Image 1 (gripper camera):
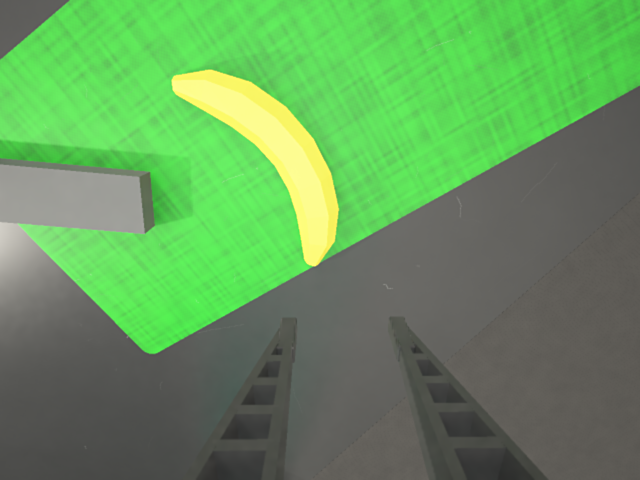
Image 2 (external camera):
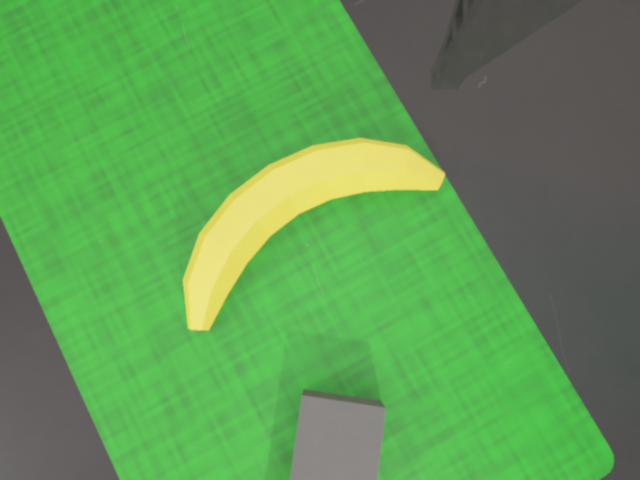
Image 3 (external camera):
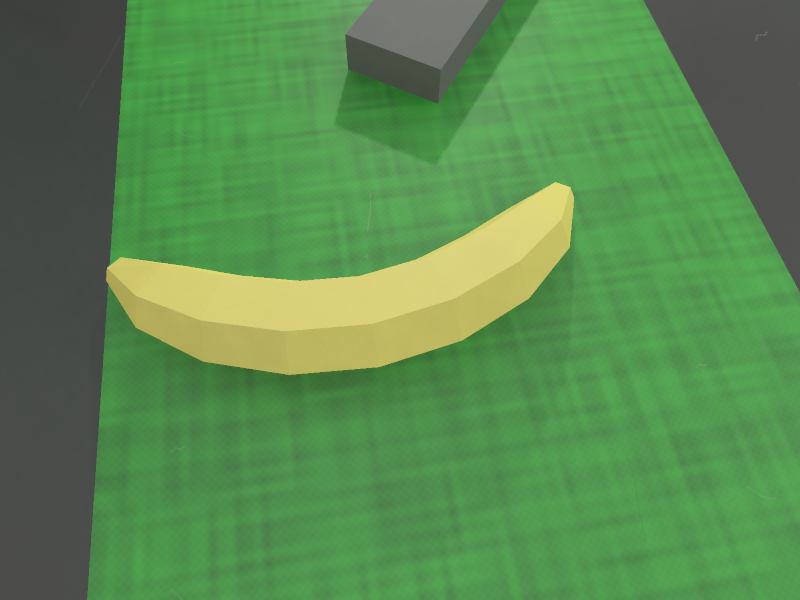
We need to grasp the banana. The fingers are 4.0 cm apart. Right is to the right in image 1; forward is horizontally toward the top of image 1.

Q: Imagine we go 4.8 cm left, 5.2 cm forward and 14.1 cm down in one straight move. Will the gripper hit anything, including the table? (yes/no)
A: yes
